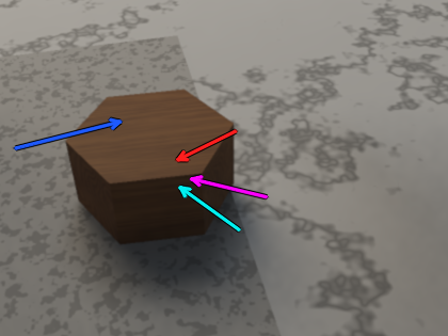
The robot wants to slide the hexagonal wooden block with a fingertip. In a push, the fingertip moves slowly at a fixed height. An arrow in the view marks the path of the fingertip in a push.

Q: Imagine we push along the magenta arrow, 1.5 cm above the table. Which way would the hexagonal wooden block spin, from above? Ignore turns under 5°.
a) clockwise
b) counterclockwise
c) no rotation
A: c
